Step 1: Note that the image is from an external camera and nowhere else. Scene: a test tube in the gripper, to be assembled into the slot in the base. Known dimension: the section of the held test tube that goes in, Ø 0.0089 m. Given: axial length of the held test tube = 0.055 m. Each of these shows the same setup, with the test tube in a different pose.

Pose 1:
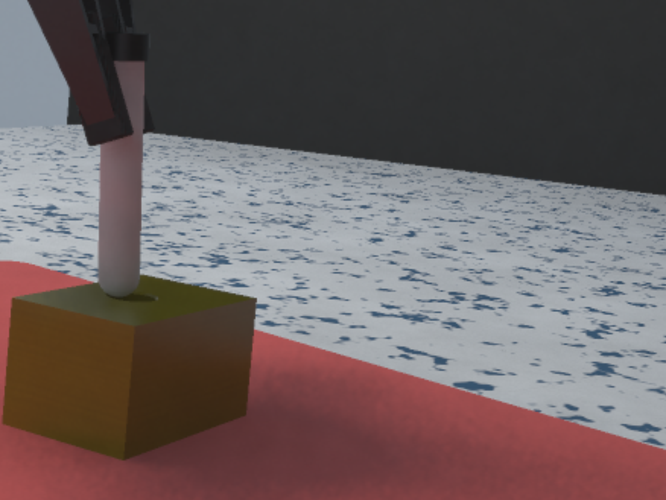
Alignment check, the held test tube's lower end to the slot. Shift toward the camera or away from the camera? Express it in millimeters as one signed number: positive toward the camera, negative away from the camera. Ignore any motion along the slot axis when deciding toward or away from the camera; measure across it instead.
-2.4
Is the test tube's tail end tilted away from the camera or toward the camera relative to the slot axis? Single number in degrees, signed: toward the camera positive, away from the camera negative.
+1
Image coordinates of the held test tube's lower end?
(118, 296)

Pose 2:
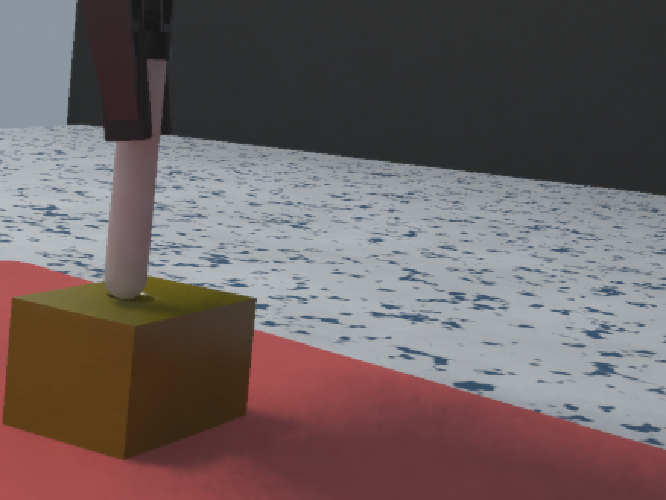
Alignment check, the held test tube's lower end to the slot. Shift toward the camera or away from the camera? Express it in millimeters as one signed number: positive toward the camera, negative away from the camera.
-8.3
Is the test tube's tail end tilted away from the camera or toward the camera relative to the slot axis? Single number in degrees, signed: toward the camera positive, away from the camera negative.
0
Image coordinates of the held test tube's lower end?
(123, 298)

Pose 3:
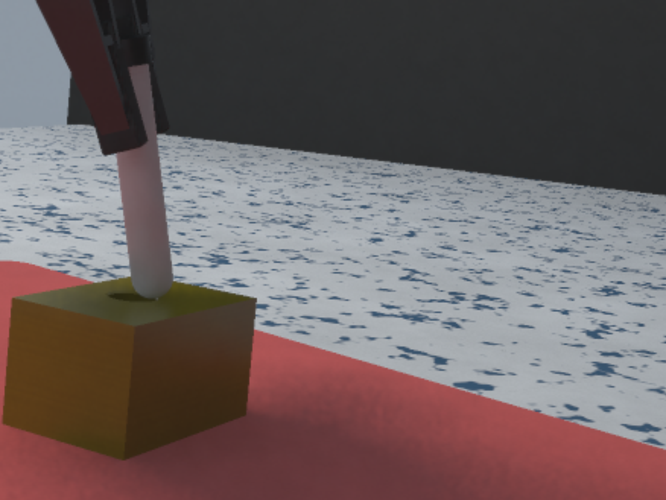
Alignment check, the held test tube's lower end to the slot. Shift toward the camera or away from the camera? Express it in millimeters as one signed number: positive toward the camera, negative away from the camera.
-1.0
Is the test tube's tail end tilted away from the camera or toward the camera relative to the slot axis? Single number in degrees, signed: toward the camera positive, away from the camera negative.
+4
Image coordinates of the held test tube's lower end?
(154, 297)

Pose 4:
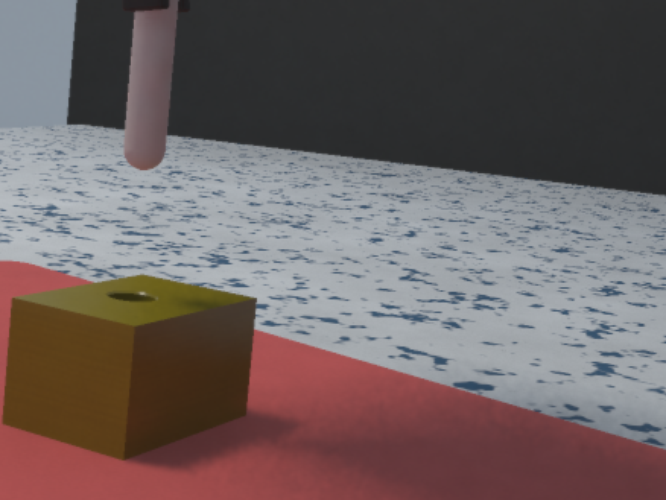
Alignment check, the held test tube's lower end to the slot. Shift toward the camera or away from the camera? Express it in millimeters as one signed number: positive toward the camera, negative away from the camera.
0.0
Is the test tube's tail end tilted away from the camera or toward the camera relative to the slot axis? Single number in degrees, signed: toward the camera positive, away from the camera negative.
0
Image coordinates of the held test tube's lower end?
(142, 169)

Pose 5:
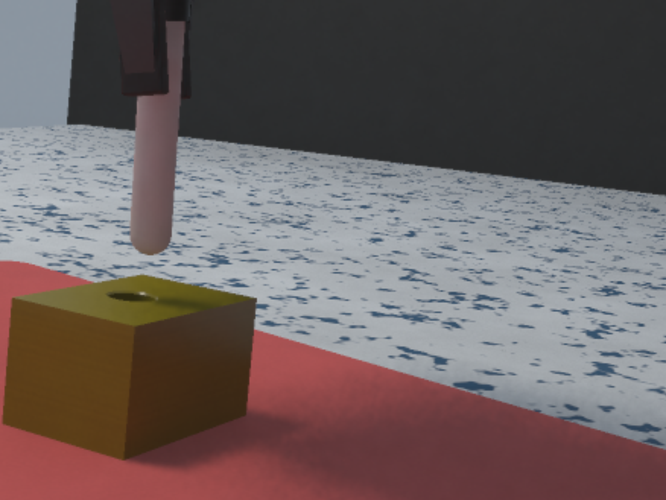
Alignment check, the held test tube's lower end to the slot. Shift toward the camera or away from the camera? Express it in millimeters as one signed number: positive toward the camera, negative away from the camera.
-1.2
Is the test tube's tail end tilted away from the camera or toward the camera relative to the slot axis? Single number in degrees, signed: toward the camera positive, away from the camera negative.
+4
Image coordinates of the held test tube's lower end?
(149, 254)

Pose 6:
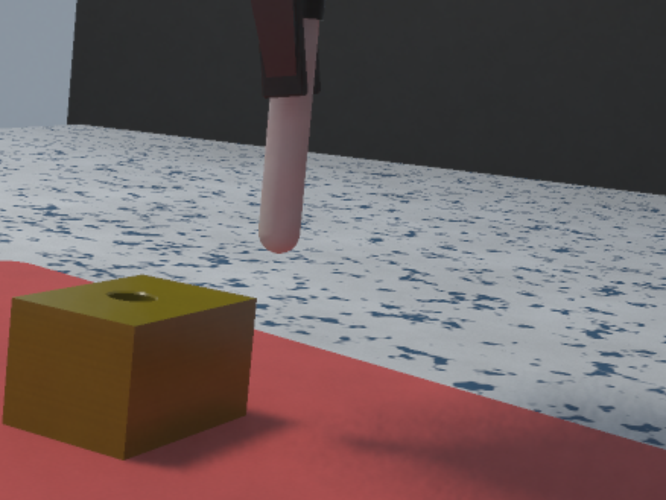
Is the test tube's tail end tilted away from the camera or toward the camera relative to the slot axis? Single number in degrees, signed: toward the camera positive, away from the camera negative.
0
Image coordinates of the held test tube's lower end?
(277, 252)

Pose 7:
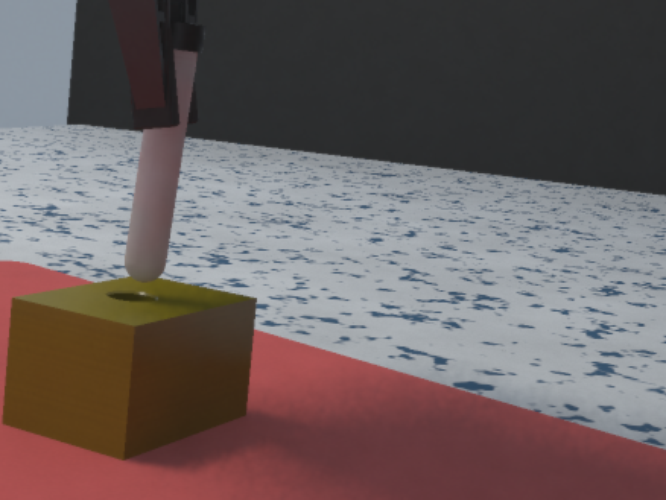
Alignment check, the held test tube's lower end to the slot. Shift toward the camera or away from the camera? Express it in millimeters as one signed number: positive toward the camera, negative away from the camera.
-0.5
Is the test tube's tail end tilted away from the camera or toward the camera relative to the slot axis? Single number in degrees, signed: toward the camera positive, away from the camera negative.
+1
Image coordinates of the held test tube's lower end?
(142, 281)

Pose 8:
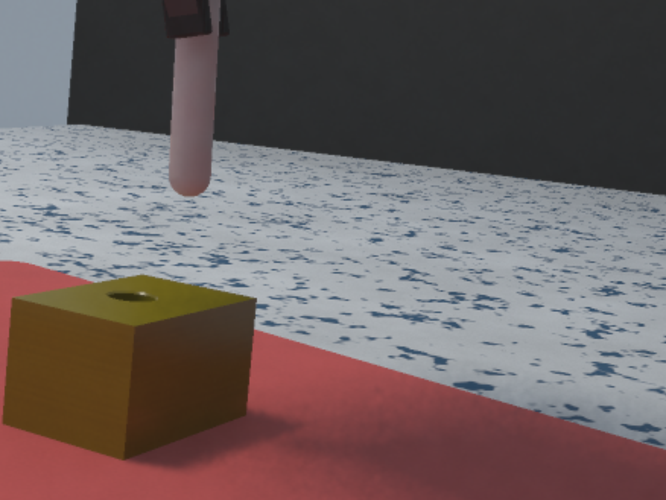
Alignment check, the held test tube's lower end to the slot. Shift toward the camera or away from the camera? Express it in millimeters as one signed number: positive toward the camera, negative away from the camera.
-2.5
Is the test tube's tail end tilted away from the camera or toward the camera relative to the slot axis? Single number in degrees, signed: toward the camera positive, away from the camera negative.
-2
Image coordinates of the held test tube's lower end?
(188, 196)
